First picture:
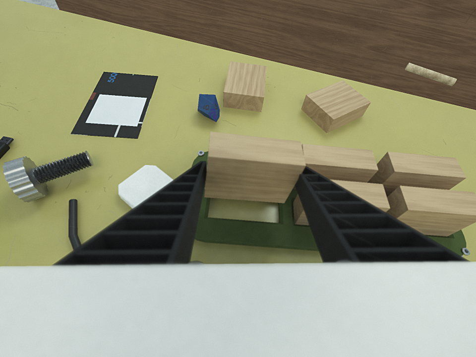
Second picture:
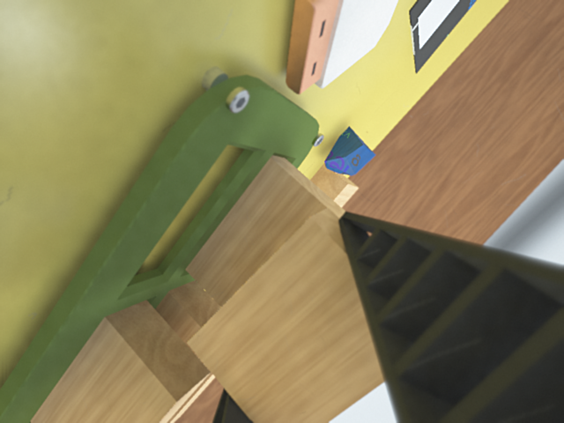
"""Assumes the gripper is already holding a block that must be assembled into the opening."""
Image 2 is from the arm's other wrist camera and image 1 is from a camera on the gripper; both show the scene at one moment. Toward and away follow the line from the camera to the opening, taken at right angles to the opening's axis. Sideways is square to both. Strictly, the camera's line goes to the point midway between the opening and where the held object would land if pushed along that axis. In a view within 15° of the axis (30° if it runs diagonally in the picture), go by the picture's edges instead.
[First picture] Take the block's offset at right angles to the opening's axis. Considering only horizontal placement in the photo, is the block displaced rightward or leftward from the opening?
It's displaced leftward.
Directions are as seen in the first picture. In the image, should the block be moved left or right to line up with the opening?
Right
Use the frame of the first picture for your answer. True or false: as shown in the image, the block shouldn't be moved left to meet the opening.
True
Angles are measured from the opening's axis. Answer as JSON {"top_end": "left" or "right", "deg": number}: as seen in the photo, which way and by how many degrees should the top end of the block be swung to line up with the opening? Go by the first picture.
{"top_end": "left", "deg": 4}
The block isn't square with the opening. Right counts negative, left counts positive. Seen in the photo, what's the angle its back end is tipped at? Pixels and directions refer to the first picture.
-4°
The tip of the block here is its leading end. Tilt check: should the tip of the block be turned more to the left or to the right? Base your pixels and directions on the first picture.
right
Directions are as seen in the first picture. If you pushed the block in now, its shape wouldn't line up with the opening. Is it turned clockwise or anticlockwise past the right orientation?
It's turned anticlockwise past it.
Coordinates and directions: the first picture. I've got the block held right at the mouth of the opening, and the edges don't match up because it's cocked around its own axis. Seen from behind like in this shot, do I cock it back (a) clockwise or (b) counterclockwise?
a
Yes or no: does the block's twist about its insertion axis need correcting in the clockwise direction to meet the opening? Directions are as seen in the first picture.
Yes
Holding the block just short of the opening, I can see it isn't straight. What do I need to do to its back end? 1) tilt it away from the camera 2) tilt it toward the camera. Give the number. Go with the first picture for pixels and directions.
2
